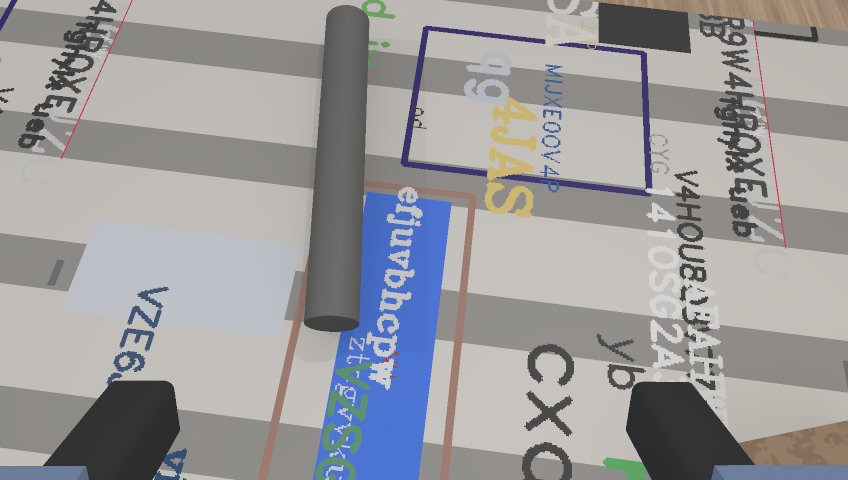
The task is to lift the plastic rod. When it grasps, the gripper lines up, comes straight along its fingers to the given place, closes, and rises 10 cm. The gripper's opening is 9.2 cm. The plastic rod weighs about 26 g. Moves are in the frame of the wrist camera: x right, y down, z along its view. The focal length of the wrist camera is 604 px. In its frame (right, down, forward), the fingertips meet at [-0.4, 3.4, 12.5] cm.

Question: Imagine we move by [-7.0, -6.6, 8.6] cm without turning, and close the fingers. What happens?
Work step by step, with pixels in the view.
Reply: Open fingertips: [79, 145] and [345, 148]
Their height above the table: 1.1 cm
Way in: a finger hits the plastic rod at [345, 175].
Answer: A finger hits the plastic rod on the way in.
